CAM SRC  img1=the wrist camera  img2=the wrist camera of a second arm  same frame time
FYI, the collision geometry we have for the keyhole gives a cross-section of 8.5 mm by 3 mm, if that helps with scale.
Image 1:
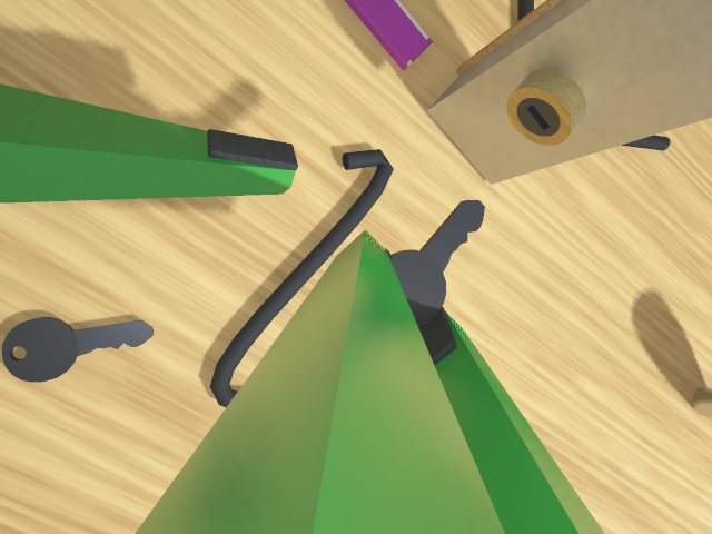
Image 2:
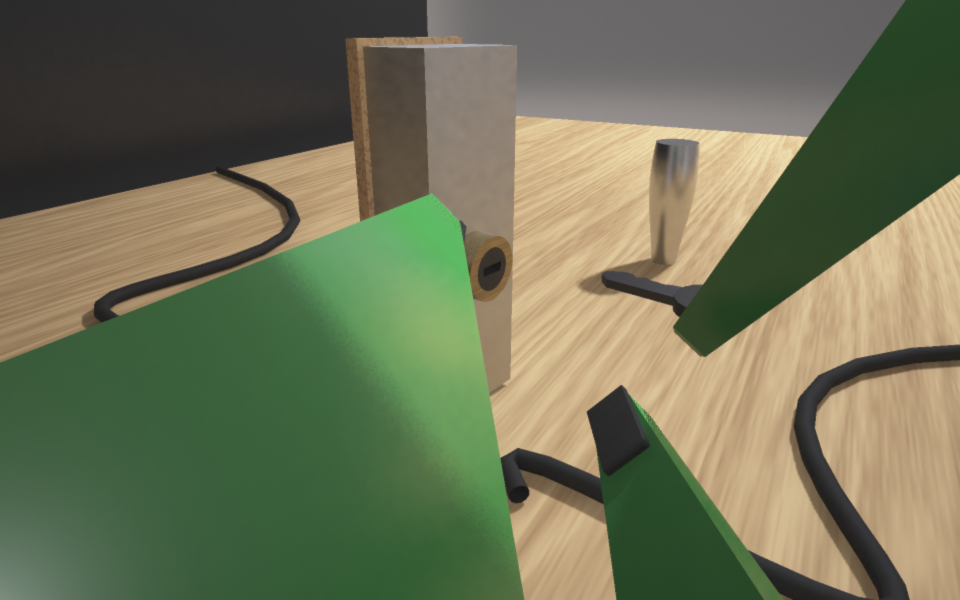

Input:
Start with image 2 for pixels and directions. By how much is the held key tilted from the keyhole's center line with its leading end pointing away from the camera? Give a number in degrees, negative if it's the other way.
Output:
1

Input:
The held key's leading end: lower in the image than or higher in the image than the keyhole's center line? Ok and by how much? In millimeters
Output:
6.6 mm higher

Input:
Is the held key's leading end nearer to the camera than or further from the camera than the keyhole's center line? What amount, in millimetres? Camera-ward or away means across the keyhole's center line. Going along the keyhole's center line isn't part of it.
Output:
3.2 mm nearer

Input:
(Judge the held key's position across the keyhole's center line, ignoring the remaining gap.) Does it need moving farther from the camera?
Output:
Yes.

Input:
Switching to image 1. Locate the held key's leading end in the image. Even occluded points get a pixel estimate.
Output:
(479, 204)

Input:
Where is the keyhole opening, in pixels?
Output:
(538, 117)

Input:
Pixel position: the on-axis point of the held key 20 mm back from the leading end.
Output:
(433, 259)

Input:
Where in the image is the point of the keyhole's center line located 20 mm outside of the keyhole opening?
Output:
(500, 163)

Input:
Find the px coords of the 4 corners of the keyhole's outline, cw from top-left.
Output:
(525, 108), (532, 104), (550, 126), (543, 129)

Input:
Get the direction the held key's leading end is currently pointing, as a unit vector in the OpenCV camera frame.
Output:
[0.63, -0.72, 0.28]

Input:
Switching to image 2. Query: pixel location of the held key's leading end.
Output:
(603, 276)

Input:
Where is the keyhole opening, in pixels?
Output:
(492, 269)

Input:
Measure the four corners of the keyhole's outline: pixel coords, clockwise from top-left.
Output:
(483, 268), (500, 260), (500, 269), (483, 277)

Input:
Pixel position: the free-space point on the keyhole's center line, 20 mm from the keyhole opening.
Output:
(546, 284)

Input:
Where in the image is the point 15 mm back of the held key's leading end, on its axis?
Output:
(656, 290)

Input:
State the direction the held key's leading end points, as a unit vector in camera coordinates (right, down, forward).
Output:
[-0.76, -0.25, 0.59]

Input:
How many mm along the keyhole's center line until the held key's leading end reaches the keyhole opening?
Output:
38.2 mm

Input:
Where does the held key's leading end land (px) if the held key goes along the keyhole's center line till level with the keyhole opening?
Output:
(492, 246)

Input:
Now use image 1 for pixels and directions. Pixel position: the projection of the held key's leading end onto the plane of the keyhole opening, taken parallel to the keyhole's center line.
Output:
(556, 109)

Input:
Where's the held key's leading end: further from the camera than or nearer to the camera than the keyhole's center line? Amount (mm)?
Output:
6.9 mm nearer
